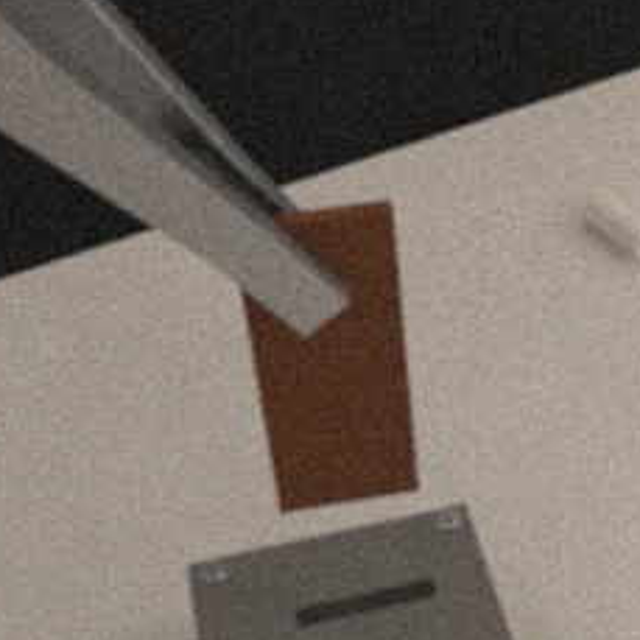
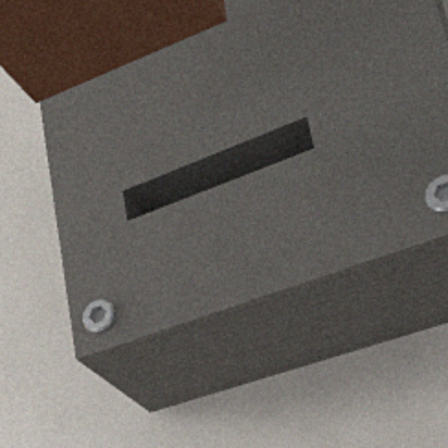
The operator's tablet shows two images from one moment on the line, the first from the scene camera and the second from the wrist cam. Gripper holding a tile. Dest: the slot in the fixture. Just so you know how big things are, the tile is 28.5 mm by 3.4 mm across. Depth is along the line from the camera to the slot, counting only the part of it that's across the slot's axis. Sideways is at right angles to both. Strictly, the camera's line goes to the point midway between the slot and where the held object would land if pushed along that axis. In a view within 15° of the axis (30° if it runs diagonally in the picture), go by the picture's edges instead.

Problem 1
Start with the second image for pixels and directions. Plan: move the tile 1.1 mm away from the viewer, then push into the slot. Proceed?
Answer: No. That move goes the wrong way. Tilt the tile's top 3 degrees toward the viewer, pivoting on its tip. Twist it 3 degrees anticlockwise, as seen from its top. Move the tile 1.1 mm toward the viewer. Then guide it straight in.
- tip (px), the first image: (349, 497)
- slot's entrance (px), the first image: (366, 602)
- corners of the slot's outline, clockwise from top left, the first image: (294, 608), (432, 577), (438, 595), (298, 627)
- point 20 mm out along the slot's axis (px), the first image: (355, 537)
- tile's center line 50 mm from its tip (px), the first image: (323, 307)
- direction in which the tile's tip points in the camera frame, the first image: [-0.01, 0.73, 0.68]
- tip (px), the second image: (126, 54)
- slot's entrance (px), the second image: (214, 170)
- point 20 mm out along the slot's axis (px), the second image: (164, 108)
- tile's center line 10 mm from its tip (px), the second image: (93, 11)
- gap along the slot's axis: 32.9 mm
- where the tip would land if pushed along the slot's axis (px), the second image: (212, 164)
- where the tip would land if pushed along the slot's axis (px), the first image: (367, 606)

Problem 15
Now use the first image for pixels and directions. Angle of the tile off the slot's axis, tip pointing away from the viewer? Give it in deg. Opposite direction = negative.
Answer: +3

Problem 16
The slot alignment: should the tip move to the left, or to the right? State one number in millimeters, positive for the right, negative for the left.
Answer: -0.1

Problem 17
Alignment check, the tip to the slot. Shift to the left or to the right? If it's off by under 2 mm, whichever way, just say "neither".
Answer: neither
